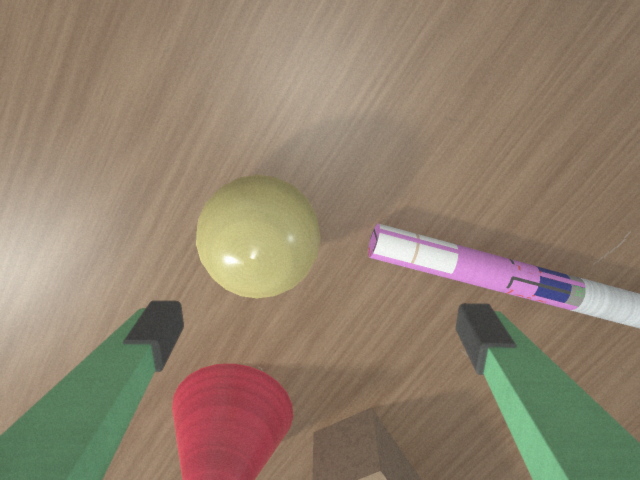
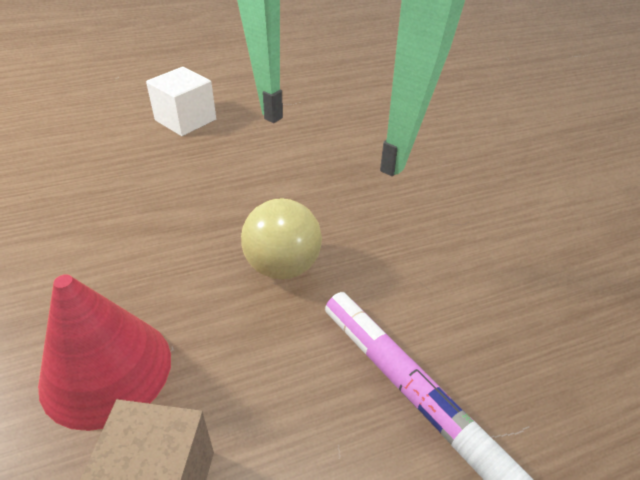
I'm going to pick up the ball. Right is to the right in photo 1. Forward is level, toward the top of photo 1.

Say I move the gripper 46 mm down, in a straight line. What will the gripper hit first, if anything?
Nothing

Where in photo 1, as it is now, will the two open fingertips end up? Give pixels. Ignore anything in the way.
(221, 240) and (419, 242)

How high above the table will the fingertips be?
54 mm

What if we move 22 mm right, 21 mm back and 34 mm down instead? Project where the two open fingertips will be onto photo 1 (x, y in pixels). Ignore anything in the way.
(285, 310) and (486, 312)

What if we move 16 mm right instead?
(250, 314) and (523, 316)

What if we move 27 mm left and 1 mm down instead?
(75, 312) and (346, 315)

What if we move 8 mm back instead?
(187, 340) and (452, 342)

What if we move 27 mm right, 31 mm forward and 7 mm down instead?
(290, 185) and (577, 187)

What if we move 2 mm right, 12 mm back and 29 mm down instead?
(220, 297) and (432, 298)

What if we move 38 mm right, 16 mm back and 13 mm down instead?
(335, 337) and (570, 339)
